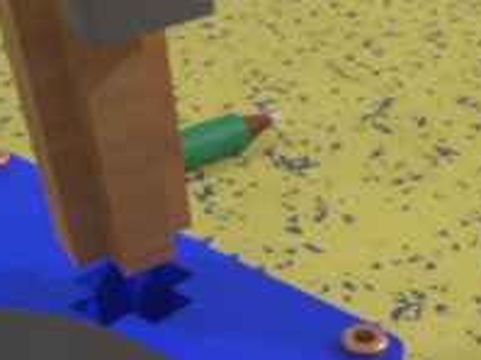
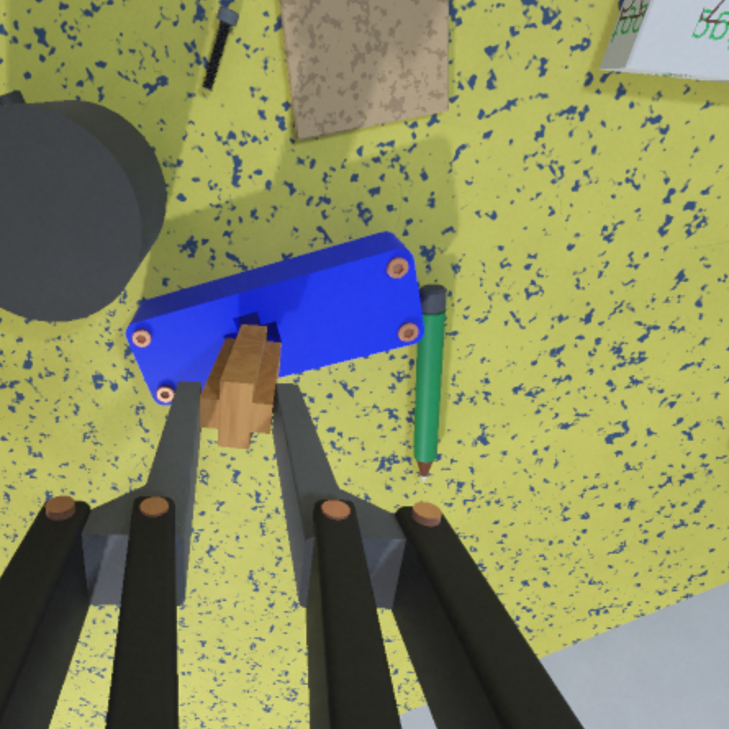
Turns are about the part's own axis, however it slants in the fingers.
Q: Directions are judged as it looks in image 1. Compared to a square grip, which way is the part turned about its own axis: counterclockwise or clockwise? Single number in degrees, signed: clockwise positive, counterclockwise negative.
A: 1
